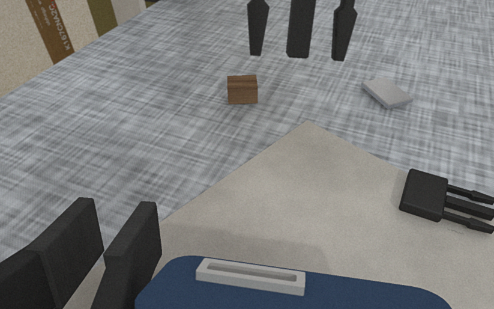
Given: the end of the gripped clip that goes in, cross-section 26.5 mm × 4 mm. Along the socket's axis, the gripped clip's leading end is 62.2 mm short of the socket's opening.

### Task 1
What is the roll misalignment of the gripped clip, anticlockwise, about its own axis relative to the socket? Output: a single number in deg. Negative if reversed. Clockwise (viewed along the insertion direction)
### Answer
13
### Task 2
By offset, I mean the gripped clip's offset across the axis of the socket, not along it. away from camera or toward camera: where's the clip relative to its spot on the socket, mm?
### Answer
toward camera, 3.6 mm
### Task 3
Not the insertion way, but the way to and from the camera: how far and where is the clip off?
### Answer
3.6 mm too close to the camera
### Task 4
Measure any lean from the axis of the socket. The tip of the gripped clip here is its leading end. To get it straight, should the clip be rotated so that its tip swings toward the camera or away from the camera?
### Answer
Toward the camera
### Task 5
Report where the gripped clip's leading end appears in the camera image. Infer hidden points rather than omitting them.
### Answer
[296, 56]
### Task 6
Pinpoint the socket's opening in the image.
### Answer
[251, 271]
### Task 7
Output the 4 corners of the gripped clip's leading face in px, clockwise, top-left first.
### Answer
[249, 52], [340, 58], [344, 61], [250, 55]
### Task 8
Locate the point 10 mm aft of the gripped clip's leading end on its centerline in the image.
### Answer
[301, 13]
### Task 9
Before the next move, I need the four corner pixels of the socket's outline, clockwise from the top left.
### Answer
[210, 262], [297, 274], [296, 282], [205, 268]
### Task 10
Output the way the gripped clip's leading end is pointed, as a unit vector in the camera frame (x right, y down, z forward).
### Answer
[-0.07, 0.85, 0.51]
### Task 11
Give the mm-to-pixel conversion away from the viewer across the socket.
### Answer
1.5
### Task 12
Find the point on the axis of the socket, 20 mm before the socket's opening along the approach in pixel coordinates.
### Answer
[257, 208]
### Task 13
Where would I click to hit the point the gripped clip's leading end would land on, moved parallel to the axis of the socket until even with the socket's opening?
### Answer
[272, 279]
